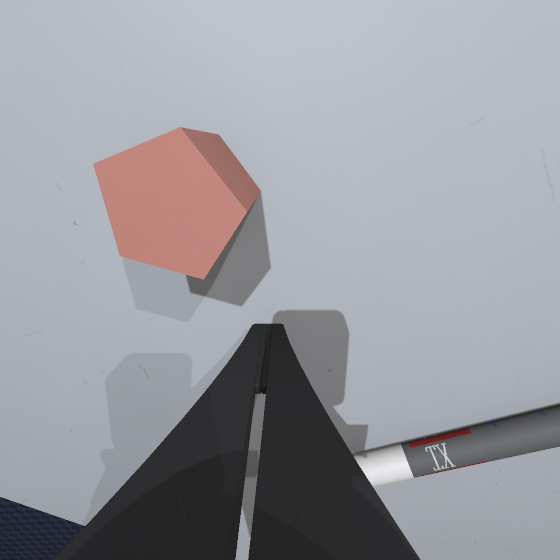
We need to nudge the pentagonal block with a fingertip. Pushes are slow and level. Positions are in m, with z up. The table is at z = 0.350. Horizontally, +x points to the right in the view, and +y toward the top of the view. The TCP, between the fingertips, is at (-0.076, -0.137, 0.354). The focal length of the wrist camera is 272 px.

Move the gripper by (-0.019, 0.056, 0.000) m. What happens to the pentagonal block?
It slides along with almost no turn.
